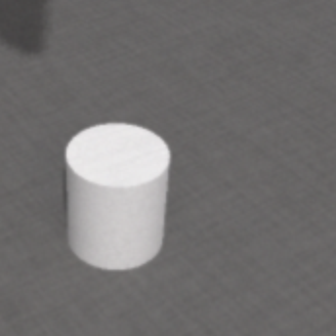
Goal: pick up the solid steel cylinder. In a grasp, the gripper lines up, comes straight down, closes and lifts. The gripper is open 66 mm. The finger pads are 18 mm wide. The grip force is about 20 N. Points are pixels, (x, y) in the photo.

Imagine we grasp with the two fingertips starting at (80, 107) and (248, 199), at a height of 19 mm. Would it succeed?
No.
